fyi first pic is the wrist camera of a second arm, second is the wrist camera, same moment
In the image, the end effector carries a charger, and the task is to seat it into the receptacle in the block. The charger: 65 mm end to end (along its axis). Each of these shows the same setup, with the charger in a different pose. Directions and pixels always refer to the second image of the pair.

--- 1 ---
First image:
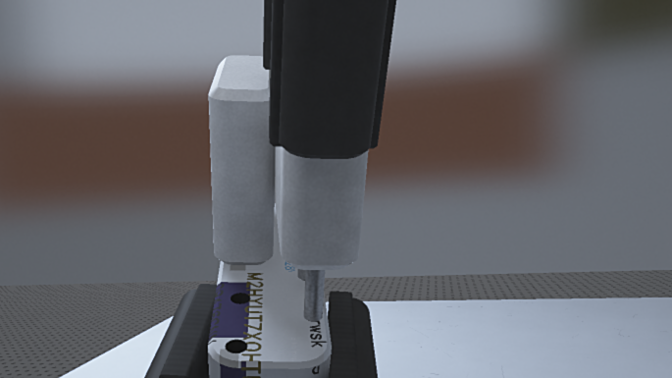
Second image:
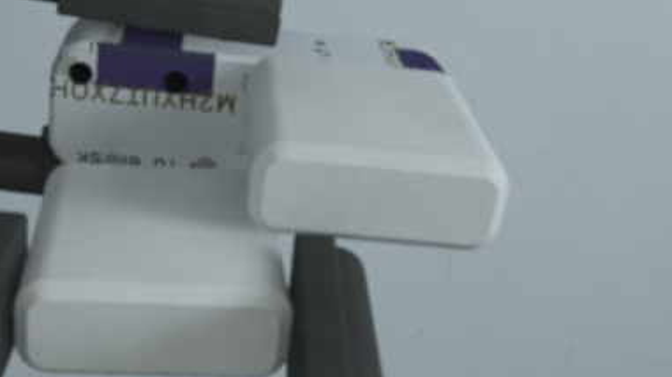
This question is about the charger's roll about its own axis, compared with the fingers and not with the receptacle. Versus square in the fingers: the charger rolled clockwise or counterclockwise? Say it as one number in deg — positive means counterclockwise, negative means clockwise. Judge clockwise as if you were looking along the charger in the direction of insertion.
0

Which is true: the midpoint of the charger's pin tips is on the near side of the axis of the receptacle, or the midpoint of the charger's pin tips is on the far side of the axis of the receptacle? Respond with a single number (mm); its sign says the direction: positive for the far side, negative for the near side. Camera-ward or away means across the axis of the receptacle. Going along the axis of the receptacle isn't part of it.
16.1

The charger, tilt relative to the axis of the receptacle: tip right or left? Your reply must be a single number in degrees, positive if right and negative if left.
-2

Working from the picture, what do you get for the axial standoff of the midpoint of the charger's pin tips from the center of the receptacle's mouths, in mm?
2.1

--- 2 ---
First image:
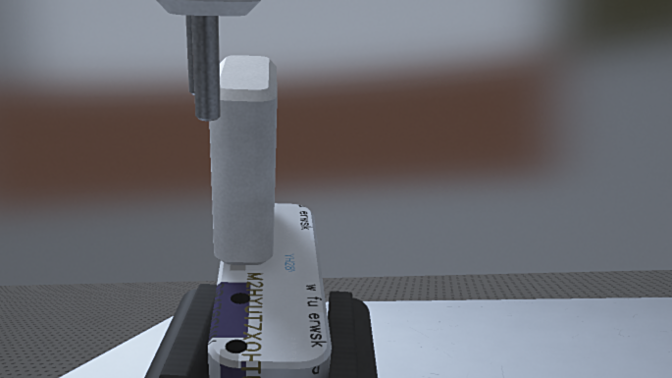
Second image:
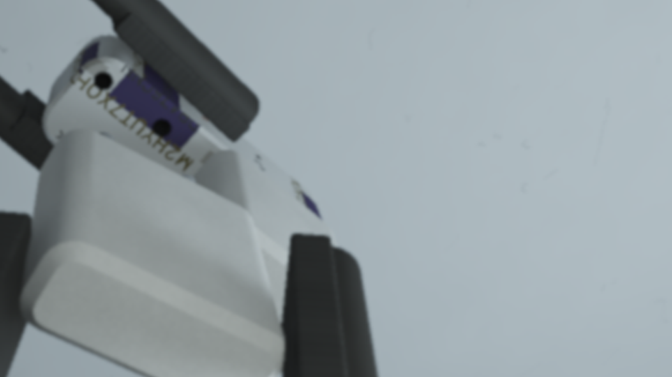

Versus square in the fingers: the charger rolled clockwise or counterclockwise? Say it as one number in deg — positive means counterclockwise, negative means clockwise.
-28

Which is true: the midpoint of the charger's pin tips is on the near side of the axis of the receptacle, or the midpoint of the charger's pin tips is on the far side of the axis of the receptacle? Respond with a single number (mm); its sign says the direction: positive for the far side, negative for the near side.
-5.4

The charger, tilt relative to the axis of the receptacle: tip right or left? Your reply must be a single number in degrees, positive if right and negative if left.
-2

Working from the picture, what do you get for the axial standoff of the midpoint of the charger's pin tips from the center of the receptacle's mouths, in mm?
51.3

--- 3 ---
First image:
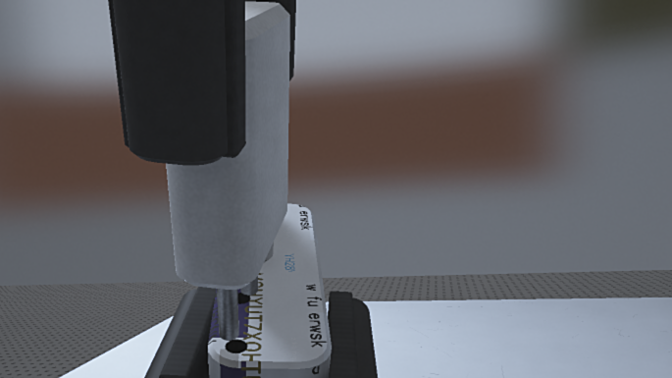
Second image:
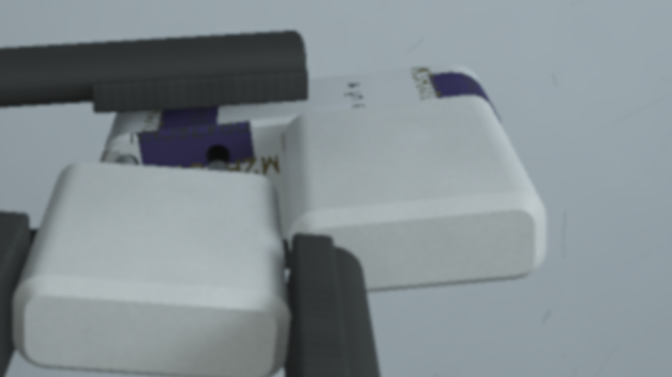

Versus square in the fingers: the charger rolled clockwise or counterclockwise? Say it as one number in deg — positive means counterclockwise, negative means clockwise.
-1

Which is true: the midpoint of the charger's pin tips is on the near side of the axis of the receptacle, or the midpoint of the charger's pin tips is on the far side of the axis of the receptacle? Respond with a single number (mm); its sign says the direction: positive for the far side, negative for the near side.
0.3

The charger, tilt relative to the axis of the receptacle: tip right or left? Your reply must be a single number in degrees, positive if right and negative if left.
-1

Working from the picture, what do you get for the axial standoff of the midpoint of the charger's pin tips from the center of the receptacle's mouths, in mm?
2.4
